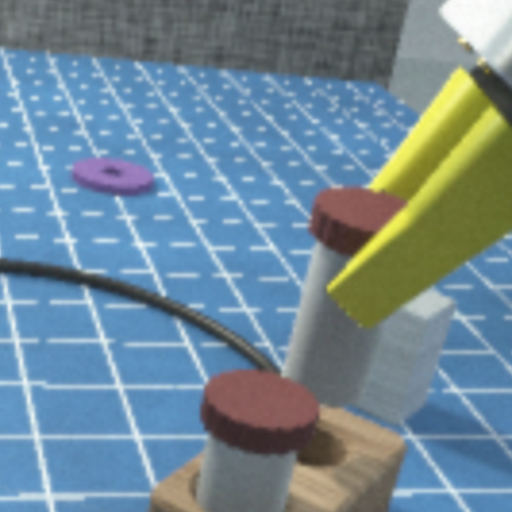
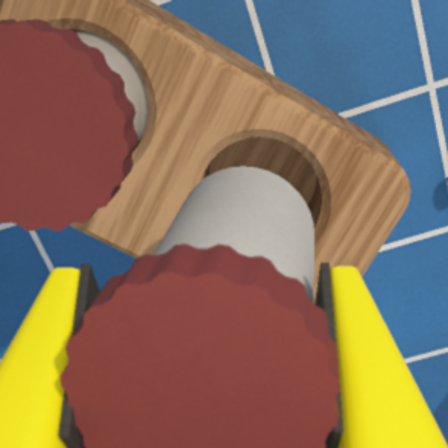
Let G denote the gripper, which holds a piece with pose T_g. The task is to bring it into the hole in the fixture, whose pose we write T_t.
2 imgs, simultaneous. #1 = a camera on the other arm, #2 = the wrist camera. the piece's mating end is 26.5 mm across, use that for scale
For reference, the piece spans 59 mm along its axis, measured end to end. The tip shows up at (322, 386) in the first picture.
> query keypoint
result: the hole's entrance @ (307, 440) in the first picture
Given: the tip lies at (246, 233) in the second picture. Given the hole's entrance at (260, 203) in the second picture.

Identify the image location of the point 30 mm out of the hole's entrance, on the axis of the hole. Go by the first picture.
(327, 359)
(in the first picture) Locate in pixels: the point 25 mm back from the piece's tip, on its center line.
(342, 316)
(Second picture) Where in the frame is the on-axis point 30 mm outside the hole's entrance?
(256, 248)
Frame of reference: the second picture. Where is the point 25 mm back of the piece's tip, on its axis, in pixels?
(232, 285)
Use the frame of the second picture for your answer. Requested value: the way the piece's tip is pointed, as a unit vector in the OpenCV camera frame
[0.03, -0.51, 0.86]
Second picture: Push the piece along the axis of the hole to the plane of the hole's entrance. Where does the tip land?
(250, 203)
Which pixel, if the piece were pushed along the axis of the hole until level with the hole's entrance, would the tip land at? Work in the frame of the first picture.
(307, 443)
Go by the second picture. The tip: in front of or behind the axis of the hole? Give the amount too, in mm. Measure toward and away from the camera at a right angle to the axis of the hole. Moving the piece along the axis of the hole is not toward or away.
0.4 mm behind
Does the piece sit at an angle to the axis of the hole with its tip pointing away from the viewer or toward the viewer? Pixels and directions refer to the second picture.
toward
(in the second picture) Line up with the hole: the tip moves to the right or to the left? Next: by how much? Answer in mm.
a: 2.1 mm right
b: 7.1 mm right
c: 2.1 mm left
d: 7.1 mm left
a
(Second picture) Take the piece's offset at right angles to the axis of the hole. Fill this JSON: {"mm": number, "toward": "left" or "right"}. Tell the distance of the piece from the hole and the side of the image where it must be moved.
{"mm": 2.1, "toward": "right"}
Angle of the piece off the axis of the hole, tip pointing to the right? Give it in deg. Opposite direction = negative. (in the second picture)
3
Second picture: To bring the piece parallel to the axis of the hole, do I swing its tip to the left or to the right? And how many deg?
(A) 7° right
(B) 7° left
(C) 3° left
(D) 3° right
C
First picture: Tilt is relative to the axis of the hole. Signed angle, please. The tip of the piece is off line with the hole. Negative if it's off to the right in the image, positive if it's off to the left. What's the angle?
2°
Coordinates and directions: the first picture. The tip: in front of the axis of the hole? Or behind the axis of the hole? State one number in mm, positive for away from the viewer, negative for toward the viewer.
-2.1
